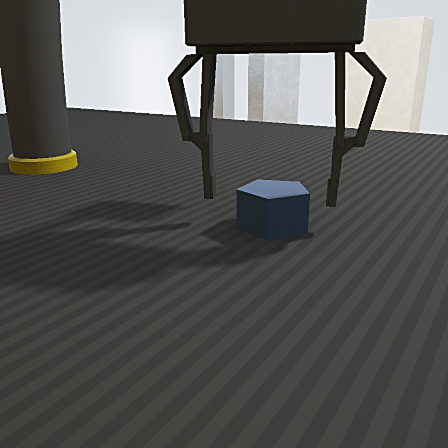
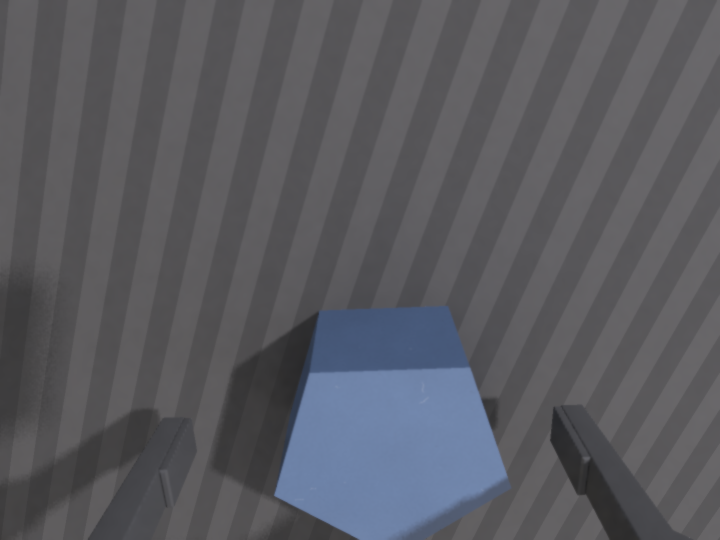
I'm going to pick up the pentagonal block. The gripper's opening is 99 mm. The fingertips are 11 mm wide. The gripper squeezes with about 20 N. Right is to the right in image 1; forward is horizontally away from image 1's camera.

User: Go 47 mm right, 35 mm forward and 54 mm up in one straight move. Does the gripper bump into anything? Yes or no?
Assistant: No
